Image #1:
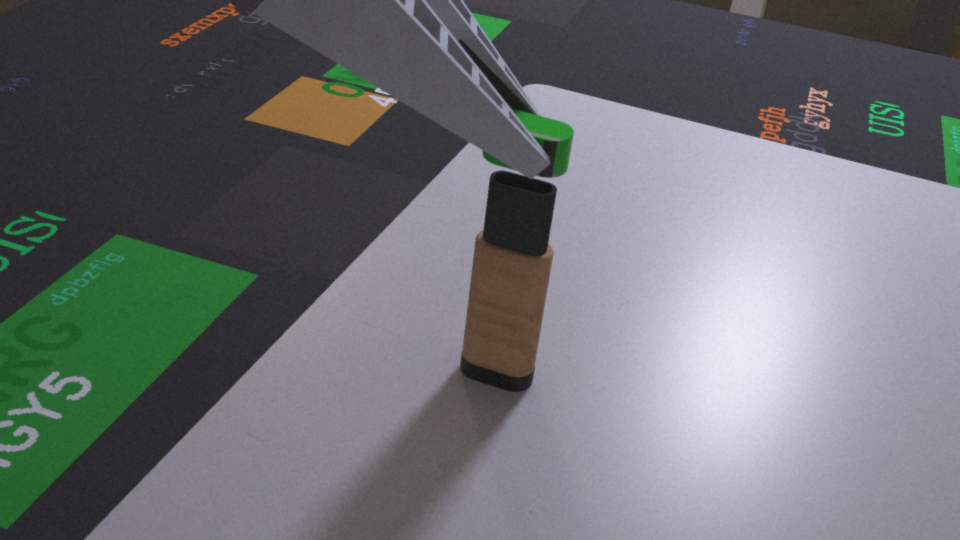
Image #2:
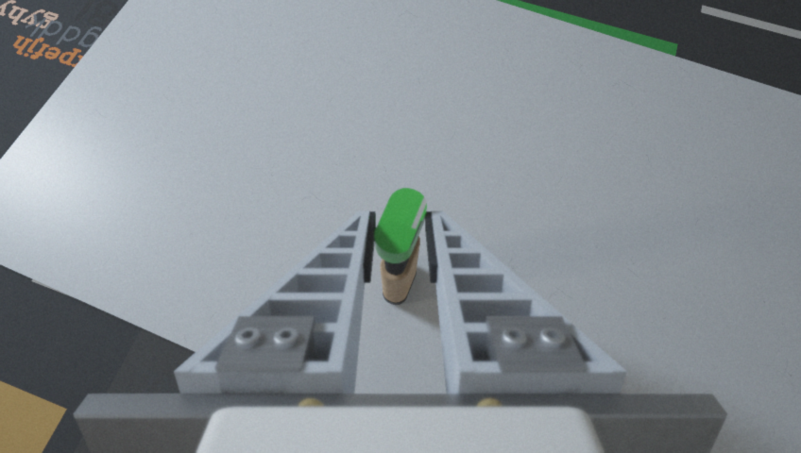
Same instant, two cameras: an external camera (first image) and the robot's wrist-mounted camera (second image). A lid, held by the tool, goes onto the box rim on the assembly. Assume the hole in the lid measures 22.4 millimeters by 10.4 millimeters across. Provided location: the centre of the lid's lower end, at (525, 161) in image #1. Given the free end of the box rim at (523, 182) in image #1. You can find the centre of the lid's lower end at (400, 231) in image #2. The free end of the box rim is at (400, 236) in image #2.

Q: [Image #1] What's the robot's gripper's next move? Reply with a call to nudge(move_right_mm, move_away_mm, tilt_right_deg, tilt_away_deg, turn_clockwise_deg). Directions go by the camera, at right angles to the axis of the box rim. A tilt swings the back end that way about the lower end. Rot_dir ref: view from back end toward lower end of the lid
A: nudge(0.4, -0.2, 0, 1, 0)

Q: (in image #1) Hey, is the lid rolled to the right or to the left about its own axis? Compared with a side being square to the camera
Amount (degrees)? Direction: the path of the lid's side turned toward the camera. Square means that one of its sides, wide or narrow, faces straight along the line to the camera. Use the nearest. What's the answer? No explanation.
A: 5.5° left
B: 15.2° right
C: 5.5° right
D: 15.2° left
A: D

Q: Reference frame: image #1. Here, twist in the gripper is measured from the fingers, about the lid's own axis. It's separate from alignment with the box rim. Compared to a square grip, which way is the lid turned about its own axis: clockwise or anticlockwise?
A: clockwise
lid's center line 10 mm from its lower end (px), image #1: (529, 131)
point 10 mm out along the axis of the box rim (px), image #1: (527, 153)
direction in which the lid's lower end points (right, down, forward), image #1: [-0.10, 0.83, 0.55]
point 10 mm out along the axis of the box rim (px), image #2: (401, 228)
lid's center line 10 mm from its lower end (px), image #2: (400, 222)
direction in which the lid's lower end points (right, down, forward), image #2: [-0.02, 0.35, 0.94]
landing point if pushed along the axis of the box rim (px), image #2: (400, 237)
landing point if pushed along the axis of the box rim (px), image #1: (522, 182)

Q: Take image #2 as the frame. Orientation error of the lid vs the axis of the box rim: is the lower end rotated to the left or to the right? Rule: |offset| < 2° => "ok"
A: ok
